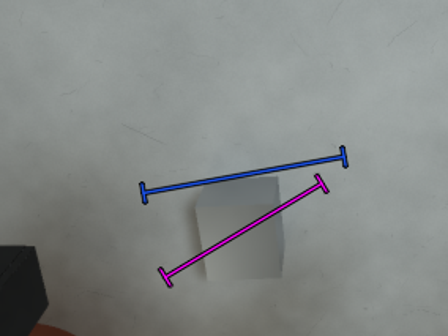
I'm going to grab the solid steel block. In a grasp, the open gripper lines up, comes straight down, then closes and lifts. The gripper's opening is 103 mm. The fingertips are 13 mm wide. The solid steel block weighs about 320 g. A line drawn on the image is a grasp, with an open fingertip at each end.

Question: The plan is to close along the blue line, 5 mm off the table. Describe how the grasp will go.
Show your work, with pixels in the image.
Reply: Open fingertips: [143, 193] and [344, 156]
Way in: clear.
The fingers overlap it by 22 mm from their tips.
They meet a corner or a slope.
That's too steep for friction to hold.
Answer: It slips out as the fingers close.
